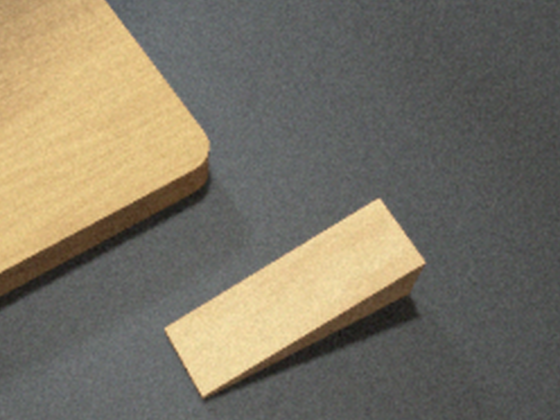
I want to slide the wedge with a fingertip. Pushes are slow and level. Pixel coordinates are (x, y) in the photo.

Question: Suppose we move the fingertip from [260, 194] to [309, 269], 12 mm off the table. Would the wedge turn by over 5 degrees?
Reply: No
